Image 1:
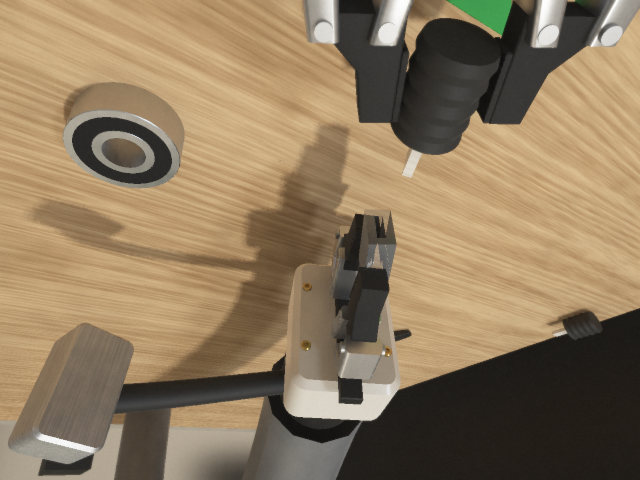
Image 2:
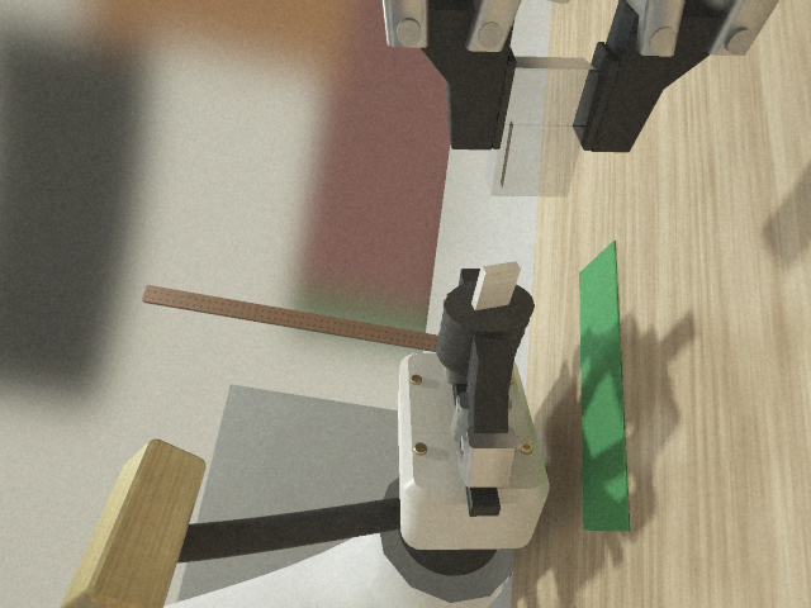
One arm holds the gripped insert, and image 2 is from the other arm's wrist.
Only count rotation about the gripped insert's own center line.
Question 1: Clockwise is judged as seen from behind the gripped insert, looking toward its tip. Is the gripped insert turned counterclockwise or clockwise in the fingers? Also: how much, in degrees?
Clockwise, 16°
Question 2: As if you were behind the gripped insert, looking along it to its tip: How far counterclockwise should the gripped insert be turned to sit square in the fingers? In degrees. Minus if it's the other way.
16
